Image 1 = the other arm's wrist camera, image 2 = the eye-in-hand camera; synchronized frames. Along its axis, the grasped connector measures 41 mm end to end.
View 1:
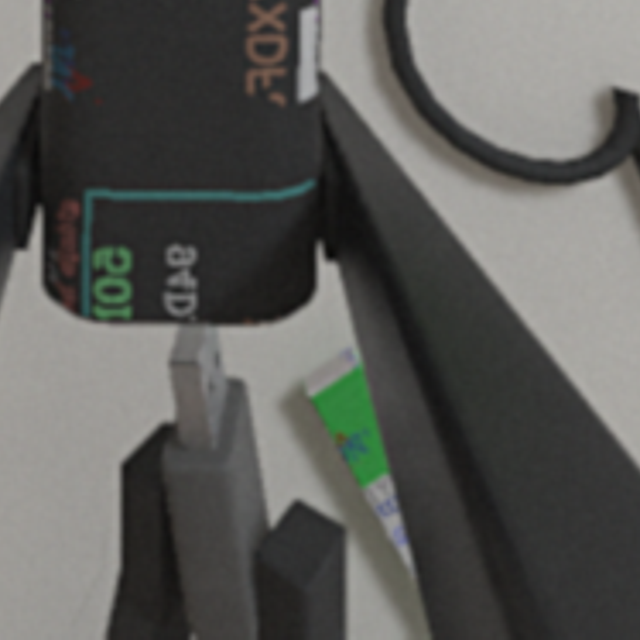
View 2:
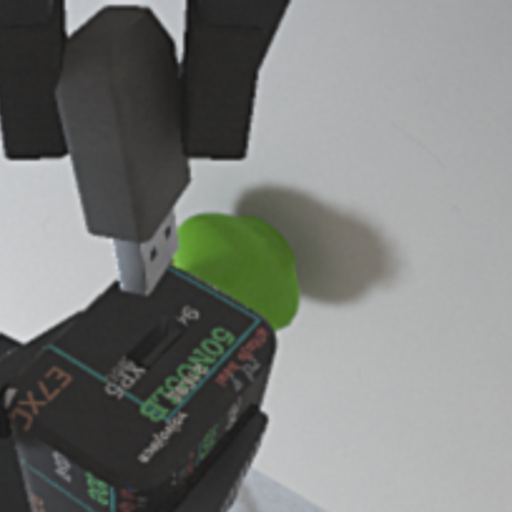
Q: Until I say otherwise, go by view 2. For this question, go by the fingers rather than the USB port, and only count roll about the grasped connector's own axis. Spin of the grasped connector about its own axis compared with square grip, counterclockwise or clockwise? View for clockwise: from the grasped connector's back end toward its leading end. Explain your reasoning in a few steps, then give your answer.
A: Across its leading end, its midline runs from (137, 266) to (164, 271)
Square in the fingers, that would run from (136, 270) to (165, 267)
So it's rolled about 25° clockwise
=> Clockwise
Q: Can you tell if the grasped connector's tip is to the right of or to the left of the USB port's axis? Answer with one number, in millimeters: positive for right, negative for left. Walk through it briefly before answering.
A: Leading end at (151, 268), USB port at (157, 341)
Gap along the axis ≈ 16.6 mm
Pushed straight in, it lands at (148, 336)
Its miss has a component of 9.5 px left
Scale that way ≈ 5.98 px/mm
Offset = 9.5 / 5.98 = 1.6 mm
=> -1.6
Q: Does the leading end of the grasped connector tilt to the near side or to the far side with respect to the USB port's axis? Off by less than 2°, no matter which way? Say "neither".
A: Near side
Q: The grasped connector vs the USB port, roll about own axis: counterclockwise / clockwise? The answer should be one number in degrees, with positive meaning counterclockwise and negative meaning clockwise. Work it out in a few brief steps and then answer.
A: Across its leading end, its midline runs from (137, 266) to (164, 271)
Matched to the USB port, that would run from (139, 264) to (163, 273)
So it's rolled about 13° counterclockwise
=> 13
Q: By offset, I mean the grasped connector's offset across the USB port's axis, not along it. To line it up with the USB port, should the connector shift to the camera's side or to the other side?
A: the camera's side
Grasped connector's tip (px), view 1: (191, 332)
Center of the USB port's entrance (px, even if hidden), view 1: (178, 212)
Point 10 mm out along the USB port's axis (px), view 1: (177, 284)
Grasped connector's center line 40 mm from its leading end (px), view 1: (239, 614)
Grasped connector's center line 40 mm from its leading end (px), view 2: (110, 30)
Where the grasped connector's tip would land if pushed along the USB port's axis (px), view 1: (192, 213)
